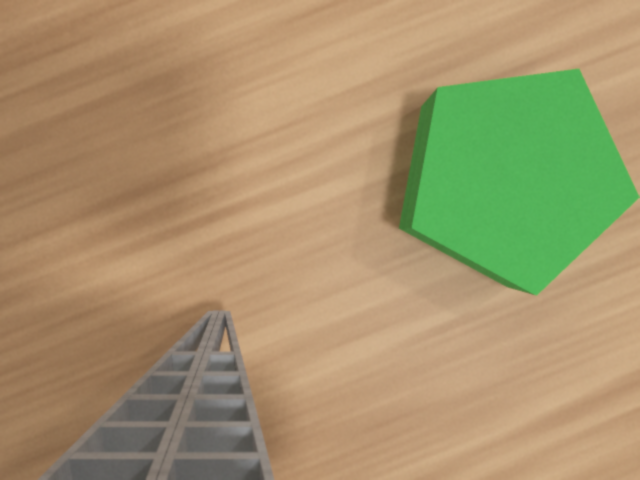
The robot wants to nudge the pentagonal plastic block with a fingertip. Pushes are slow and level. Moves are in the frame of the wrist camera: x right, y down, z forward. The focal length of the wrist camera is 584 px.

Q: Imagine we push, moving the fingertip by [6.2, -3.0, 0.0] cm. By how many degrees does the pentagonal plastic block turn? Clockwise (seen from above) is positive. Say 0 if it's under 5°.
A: 0

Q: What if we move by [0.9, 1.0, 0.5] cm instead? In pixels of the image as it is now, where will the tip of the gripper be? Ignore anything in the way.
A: [252, 350]
